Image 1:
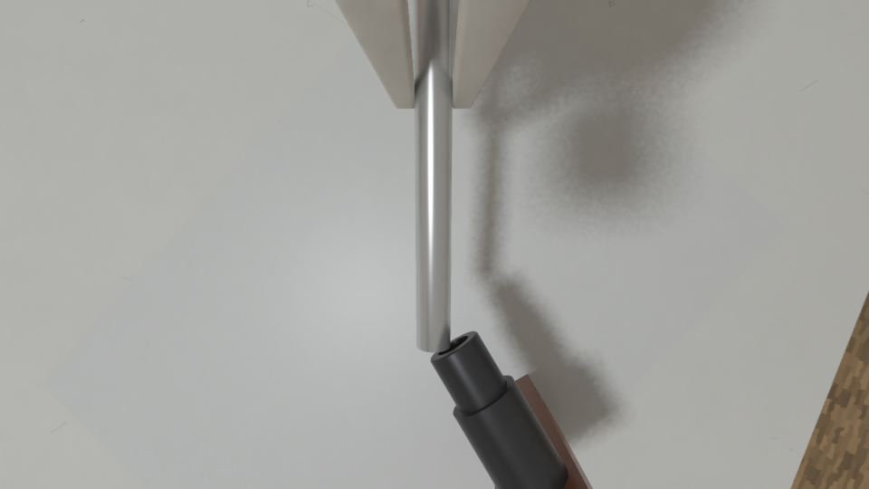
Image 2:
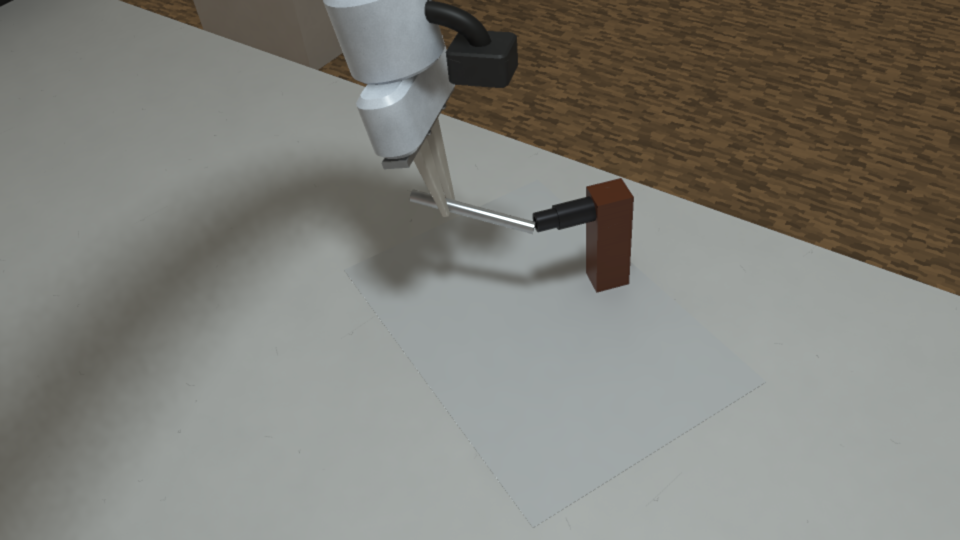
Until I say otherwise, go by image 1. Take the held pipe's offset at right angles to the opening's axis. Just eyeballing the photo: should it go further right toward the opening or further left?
It should go further right.
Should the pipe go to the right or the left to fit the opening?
It should go to the right.
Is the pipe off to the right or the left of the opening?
It's off to the left.
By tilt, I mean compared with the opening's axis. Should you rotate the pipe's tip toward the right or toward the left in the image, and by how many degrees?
Toward the right, 29°
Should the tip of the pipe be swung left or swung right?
It should be swung right.
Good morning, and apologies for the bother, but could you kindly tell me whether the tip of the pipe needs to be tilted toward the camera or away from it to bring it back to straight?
Toward
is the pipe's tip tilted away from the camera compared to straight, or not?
yes
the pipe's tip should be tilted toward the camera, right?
yes
